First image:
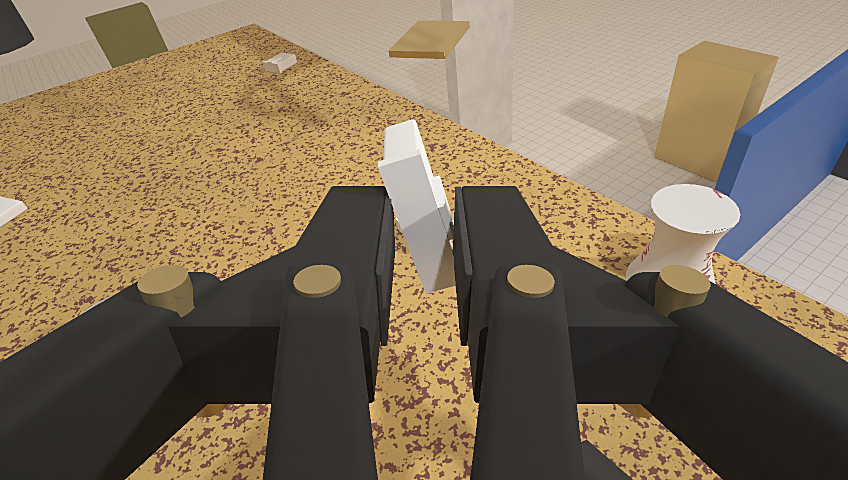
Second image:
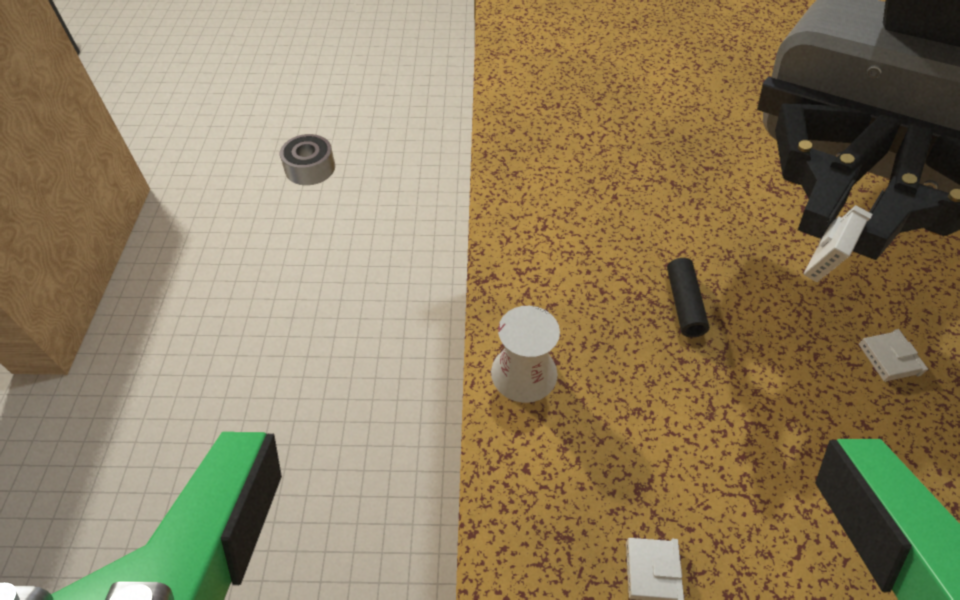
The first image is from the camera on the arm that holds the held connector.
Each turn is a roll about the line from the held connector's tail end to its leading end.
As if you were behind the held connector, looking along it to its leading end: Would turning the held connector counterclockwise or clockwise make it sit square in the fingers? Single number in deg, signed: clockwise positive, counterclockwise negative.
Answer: +17
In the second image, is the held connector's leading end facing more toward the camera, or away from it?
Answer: Toward
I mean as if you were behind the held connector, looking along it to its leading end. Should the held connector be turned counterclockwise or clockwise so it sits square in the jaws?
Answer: Clockwise
